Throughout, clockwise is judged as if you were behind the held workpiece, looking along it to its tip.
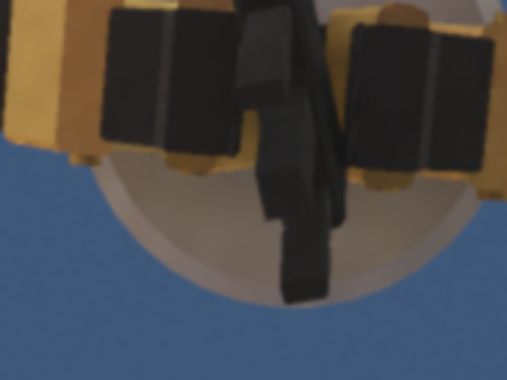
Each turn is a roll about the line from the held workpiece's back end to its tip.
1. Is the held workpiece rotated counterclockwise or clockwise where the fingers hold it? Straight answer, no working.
Clockwise
